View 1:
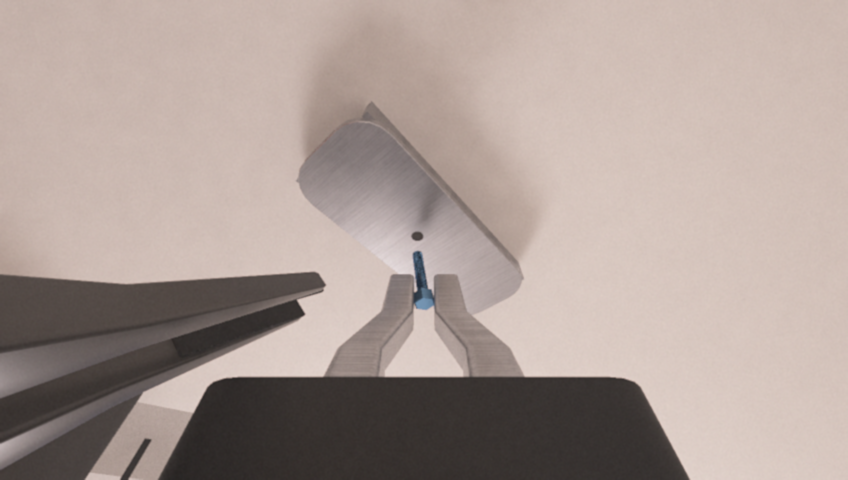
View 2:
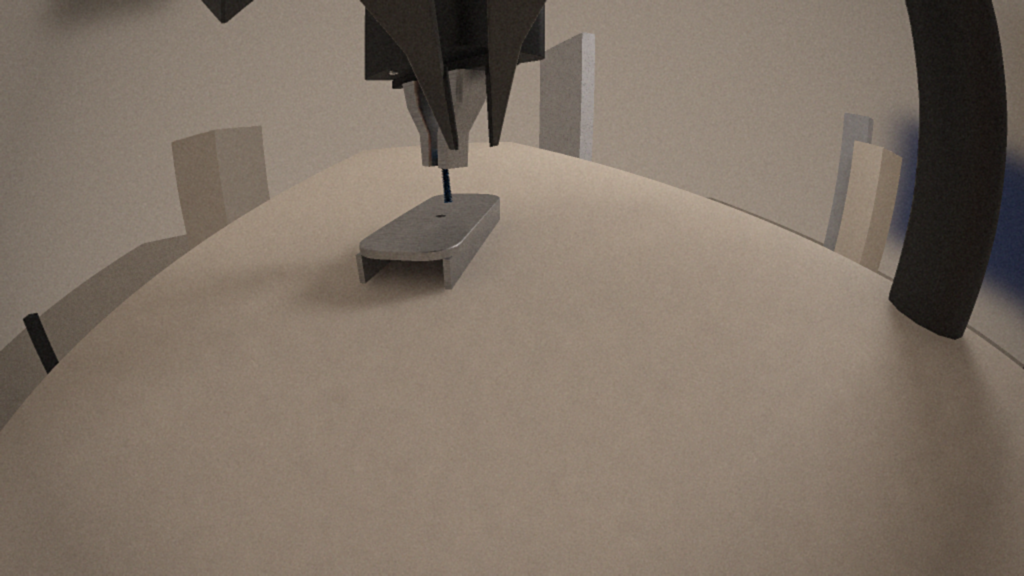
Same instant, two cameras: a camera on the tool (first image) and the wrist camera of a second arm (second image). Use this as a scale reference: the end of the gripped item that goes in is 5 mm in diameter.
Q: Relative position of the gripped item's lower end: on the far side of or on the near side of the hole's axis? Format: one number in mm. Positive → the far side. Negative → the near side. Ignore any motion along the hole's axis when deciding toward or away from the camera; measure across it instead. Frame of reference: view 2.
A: +2.7

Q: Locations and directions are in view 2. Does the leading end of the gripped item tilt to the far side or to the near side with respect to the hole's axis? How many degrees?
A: 6° to the near side
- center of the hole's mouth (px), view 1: (417, 236)
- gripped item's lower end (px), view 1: (417, 254)
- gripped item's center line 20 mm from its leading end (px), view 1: (422, 285)
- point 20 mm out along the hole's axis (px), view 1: (416, 265)
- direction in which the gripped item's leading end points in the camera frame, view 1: [-0.11, -0.63, 0.77]
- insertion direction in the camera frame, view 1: [0.00, -0.62, 0.78]
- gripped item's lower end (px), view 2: (448, 202)
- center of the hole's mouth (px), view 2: (440, 216)
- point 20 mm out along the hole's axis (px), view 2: (439, 180)
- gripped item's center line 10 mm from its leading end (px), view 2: (446, 184)
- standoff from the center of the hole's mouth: 6.9 mm
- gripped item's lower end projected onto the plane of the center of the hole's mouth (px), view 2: (448, 214)
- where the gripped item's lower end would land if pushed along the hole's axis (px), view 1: (417, 244)
